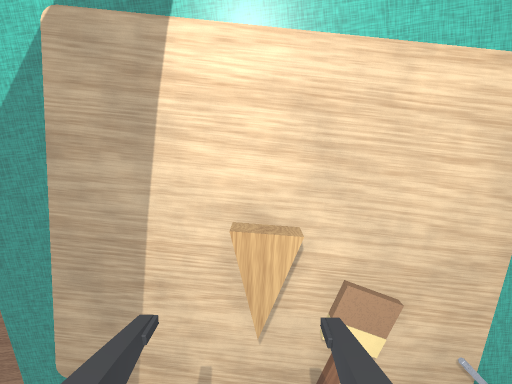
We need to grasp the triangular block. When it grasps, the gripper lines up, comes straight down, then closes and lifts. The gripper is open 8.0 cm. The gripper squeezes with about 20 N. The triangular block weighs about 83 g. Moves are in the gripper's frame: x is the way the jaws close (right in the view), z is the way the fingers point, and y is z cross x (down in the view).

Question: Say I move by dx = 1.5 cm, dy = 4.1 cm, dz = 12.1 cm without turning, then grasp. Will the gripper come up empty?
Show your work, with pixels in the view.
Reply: Open fingertips: [223, 275] and [304, 276]
Their height above the table: 3.9 cm
Way in: clear.
Between the pads: nothing. They close 0.7 cm short of it.
Answer: Yes

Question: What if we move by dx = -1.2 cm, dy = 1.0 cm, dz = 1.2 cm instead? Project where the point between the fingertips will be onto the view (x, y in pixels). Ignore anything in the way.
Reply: [218, 322]

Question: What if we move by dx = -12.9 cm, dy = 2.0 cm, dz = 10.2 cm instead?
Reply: [106, 262]

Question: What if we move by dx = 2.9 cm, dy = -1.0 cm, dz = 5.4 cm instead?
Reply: [287, 255]

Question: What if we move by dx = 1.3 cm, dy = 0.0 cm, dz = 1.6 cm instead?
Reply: [265, 301]

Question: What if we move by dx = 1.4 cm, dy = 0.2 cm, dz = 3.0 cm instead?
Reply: [265, 289]

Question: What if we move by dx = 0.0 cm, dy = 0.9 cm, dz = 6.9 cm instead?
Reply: [246, 271]

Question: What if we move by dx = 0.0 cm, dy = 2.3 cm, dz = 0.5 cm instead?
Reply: [239, 352]
